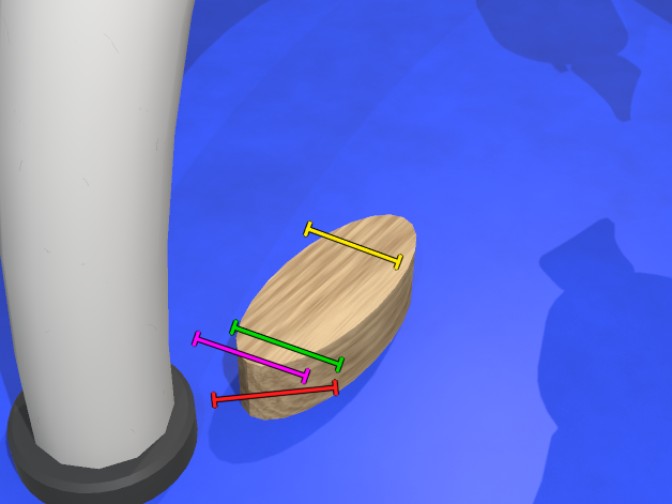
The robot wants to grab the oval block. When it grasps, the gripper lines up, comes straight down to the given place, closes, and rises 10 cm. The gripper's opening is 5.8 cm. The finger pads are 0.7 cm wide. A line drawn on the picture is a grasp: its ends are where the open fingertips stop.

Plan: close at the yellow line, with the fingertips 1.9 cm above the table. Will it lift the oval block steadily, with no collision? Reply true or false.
false
